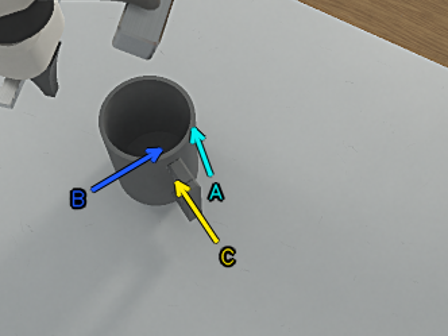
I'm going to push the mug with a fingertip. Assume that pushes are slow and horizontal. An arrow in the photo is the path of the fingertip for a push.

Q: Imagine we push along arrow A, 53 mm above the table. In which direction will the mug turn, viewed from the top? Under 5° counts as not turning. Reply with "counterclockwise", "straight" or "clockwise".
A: counterclockwise
